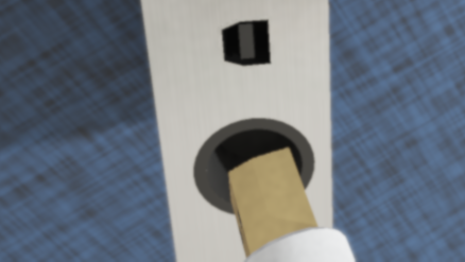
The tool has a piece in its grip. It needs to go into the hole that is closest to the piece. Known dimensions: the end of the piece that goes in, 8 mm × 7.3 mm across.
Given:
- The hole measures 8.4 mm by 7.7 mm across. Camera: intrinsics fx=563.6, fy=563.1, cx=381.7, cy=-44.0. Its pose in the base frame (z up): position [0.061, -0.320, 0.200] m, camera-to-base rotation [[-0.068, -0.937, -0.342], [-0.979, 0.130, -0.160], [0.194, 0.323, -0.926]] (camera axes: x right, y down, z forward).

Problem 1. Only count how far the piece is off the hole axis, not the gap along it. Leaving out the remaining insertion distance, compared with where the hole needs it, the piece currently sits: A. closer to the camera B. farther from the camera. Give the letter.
B
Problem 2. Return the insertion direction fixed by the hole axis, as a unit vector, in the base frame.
[0.00, 0.00, -1.00]
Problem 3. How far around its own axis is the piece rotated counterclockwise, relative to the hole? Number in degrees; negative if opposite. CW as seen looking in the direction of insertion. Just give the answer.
0
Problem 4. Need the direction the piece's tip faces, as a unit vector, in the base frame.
[0.29, 0.22, -0.93]
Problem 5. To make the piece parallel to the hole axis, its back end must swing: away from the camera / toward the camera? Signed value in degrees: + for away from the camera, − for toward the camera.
-15
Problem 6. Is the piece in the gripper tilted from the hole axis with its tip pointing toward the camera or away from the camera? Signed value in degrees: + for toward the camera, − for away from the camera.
15
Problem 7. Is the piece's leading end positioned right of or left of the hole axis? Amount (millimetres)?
right, 2.5 mm
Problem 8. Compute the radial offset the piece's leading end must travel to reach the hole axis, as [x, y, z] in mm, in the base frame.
[3.8, 1.8, 0.0]
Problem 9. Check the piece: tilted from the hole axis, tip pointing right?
no
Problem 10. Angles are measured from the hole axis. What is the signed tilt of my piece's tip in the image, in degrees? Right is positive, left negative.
-16°
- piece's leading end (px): [259, 175]
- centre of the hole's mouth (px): [246, 43]
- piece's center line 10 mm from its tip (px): [282, 250]
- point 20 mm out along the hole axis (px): [242, 113]
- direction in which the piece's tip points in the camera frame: [-0.42, -0.55, 0.73]
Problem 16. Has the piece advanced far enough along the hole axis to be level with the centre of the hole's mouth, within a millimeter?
no
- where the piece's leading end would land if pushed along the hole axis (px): [260, 61]
